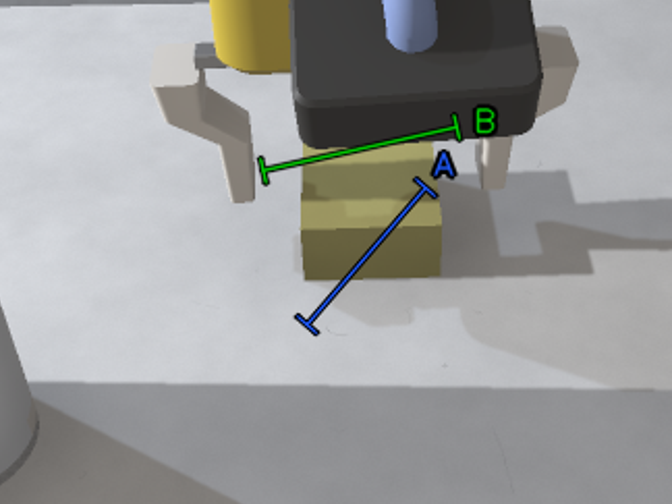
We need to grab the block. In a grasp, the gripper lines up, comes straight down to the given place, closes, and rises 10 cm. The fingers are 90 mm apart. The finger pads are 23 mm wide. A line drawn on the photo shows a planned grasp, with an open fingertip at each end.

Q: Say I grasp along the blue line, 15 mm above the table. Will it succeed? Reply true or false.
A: false
